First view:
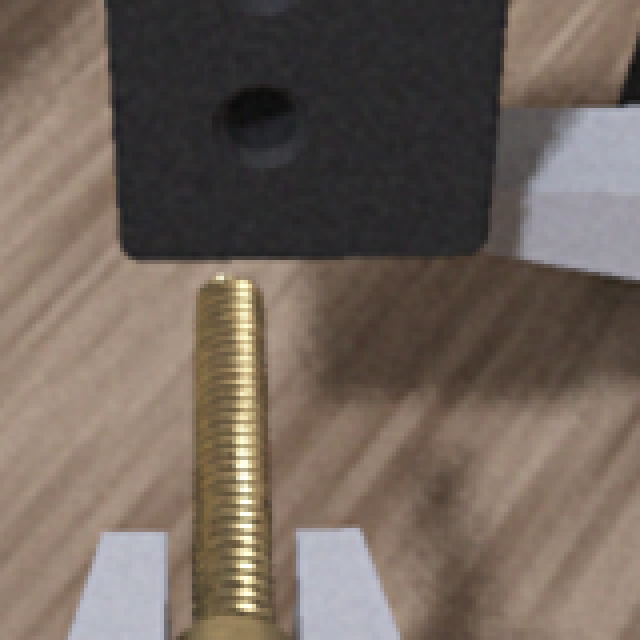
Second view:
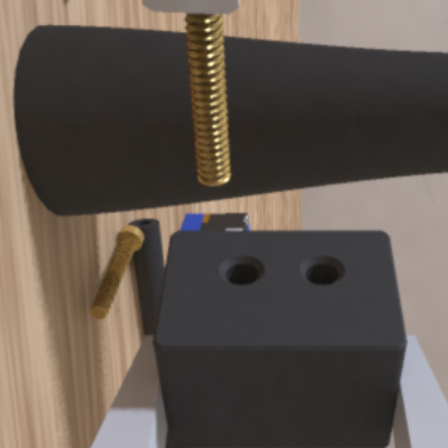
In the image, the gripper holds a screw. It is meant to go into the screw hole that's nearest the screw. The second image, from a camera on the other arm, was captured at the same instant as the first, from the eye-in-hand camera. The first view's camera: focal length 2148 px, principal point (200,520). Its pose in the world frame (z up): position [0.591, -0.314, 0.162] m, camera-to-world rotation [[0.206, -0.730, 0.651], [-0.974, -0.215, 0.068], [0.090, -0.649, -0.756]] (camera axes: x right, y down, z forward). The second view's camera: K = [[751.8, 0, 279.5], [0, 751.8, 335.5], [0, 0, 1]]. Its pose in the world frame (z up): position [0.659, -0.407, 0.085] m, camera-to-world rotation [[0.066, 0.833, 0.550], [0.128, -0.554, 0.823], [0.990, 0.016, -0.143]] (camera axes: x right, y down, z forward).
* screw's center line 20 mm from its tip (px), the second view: (205,47)

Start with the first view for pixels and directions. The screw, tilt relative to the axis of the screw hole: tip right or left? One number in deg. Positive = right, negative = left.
0
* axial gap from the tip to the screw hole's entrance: 15.9 mm
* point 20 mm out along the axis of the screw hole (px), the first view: (268,295)
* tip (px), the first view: (229,300)
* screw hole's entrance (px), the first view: (261,127)
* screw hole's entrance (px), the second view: (241,269)
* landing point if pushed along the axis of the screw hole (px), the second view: (220,259)
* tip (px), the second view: (214,177)
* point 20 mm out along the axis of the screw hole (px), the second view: (236,163)
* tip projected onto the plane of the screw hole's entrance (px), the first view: (227,169)

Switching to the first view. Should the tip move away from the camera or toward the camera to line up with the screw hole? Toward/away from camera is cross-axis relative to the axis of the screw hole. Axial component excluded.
toward

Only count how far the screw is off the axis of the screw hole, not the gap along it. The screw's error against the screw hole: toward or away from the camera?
Away
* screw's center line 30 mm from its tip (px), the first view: (233,611)

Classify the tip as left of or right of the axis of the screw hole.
left

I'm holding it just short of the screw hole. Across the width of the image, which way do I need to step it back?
To the right.
